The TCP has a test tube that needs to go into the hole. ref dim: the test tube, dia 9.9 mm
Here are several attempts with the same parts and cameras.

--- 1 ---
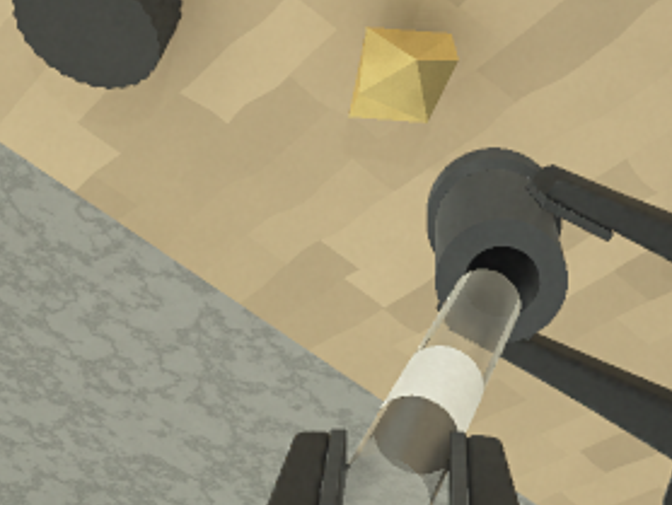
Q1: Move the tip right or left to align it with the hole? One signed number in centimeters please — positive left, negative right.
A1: -0.23

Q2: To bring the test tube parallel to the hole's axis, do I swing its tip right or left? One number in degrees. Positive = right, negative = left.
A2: -13

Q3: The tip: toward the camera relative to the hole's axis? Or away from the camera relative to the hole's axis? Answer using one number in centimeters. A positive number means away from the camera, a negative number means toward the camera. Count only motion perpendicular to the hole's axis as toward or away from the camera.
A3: -0.04
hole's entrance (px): (501, 282)
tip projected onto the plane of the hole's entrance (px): (485, 281)
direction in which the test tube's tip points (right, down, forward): [0.24, -0.37, 0.90]
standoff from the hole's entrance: 0.73 cm

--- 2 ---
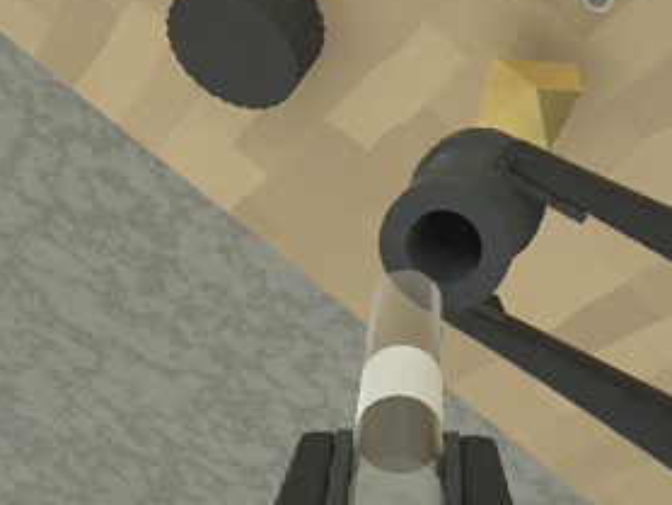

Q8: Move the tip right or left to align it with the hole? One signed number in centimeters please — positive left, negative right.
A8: -0.42

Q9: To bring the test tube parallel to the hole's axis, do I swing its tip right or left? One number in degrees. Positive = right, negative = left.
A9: 11

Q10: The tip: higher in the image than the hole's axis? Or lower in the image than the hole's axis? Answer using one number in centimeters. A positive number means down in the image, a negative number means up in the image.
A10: 0.62
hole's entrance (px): (444, 247)
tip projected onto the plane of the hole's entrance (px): (415, 286)
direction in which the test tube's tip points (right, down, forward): [0.01, -0.37, 0.93]
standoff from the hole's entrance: 0.62 cm

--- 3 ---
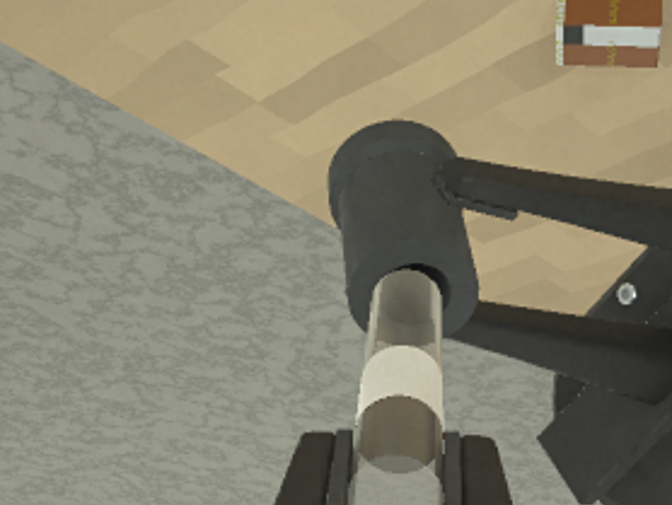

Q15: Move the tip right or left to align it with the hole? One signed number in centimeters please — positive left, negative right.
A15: -0.11

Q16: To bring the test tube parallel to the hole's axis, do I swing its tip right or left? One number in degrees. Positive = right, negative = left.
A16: -4

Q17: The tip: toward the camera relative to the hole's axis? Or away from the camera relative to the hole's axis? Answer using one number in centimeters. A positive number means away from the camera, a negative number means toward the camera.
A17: -0.33
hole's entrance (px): (413, 294)
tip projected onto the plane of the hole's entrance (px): (403, 277)
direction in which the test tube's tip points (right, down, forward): [0.01, -0.37, 0.93]
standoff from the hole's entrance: 0.54 cm

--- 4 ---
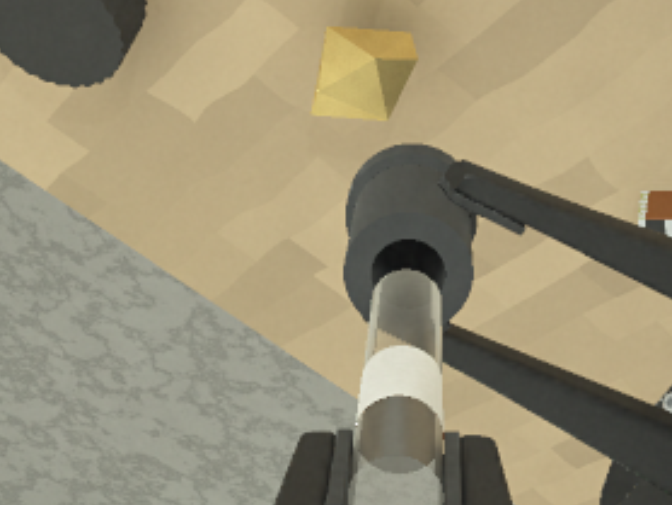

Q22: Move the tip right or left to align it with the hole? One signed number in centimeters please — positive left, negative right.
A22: 0.00

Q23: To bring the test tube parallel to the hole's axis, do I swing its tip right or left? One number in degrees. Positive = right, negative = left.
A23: 0

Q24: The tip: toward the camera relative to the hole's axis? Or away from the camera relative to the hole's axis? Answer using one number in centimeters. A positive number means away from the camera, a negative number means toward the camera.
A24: 0.00
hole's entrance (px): (408, 274)
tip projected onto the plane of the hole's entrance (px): (408, 274)
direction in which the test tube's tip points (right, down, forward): [0.01, -0.37, 0.93]
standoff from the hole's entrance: 1.02 cm

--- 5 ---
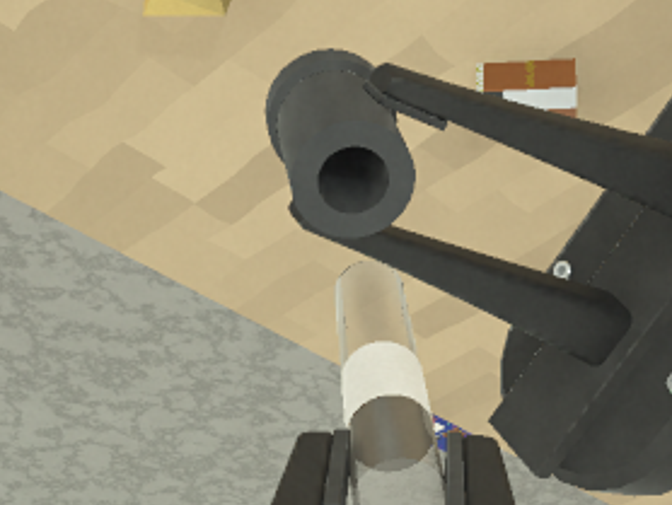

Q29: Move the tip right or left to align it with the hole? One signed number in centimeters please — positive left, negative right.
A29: -0.30

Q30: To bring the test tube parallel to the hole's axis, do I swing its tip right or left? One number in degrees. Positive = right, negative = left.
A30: -4

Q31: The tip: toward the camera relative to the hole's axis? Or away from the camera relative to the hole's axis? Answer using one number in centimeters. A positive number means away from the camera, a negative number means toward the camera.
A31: 0.70
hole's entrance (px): (353, 180)
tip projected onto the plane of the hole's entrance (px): (348, 225)
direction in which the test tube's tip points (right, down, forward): [-0.10, -0.40, 0.91]
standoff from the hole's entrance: 2.26 cm

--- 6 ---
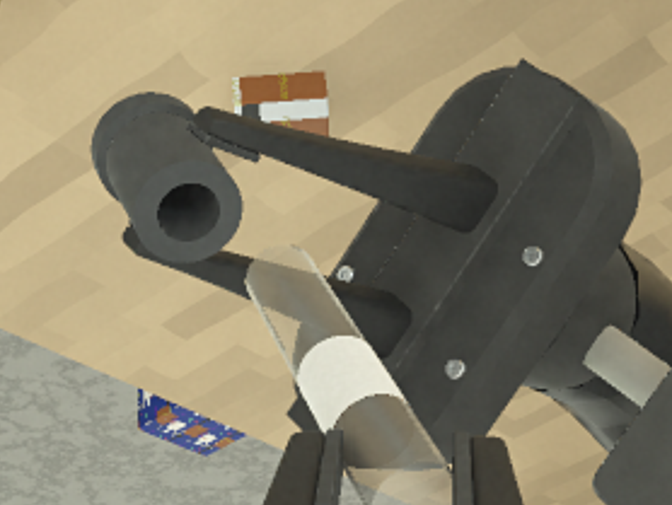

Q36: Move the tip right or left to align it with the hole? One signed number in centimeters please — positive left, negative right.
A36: 0.12

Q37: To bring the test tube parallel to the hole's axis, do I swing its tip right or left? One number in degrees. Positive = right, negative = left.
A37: -2

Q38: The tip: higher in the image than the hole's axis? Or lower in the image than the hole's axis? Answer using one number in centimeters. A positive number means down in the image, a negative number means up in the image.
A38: -1.28
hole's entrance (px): (188, 212)
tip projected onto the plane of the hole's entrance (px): (189, 143)
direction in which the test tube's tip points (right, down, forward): [-0.35, -0.45, 0.82]
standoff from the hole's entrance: 5.24 cm

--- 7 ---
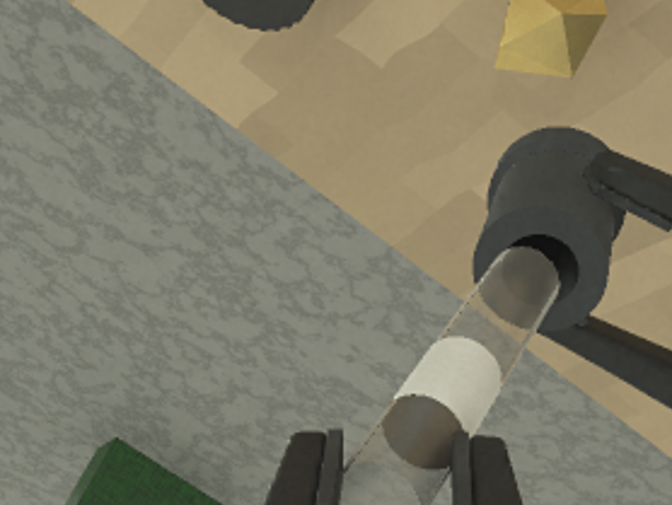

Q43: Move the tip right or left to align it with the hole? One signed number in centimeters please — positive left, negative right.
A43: -0.16

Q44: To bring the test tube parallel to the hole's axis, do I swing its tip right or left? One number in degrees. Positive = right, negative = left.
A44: -10

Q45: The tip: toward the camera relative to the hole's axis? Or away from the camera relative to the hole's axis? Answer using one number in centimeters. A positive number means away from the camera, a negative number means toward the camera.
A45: -0.13
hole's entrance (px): (539, 270)
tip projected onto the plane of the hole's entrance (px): (531, 259)
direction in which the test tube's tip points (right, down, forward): [0.35, -0.44, 0.83]
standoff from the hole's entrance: 0.59 cm

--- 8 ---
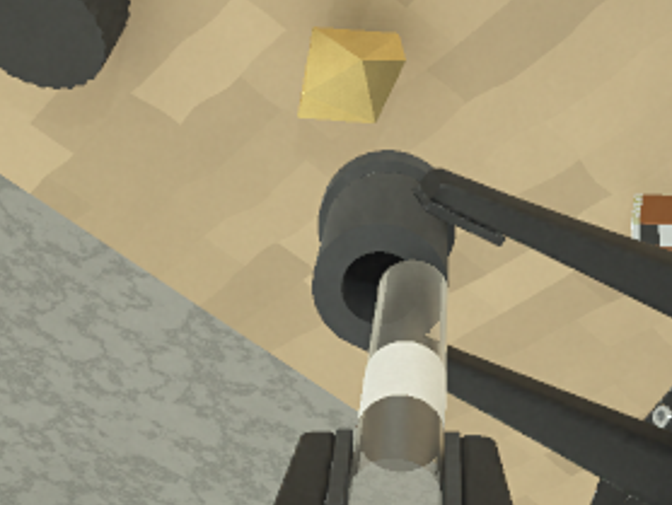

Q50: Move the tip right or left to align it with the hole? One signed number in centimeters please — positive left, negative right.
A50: 0.47

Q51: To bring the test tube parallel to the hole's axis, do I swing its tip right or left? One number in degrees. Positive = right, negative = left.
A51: -1

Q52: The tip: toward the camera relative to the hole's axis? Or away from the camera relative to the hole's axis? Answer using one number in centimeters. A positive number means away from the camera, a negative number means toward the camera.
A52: -0.06
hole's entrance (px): (380, 288)
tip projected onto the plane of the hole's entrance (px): (413, 287)
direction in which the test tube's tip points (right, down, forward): [0.03, -0.40, 0.92]
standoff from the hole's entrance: 0.09 cm
